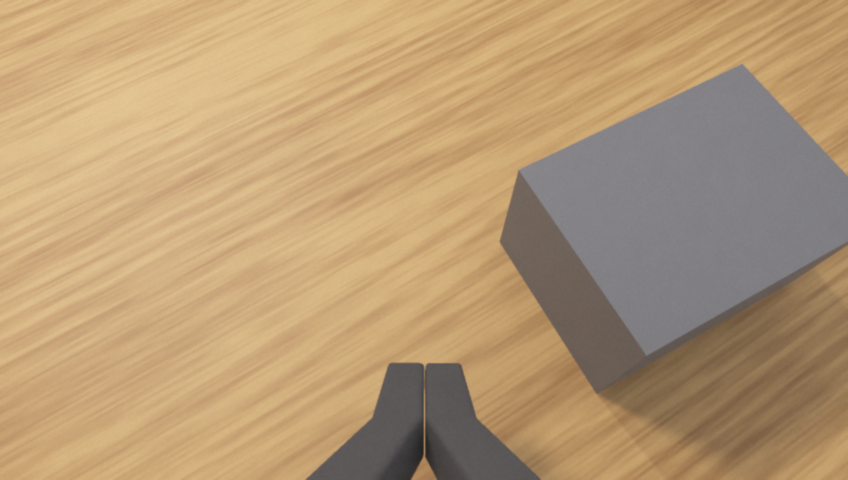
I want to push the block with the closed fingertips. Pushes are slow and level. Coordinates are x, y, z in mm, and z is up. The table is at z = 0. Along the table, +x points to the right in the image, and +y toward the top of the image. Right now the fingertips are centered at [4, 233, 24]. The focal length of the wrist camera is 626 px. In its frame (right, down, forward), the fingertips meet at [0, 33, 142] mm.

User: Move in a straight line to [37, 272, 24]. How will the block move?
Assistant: It slides, and turns clockwise by about 15° (seen from above).
